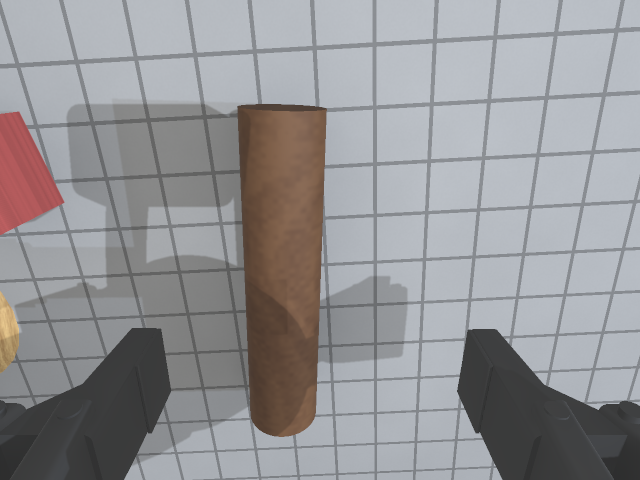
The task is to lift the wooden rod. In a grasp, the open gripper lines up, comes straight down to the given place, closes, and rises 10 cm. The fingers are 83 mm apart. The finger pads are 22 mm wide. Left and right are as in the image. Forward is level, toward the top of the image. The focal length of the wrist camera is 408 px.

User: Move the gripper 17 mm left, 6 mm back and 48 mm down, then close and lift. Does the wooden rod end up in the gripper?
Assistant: Yes

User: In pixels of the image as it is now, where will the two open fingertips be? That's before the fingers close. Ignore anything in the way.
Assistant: (167, 293) and (378, 294)
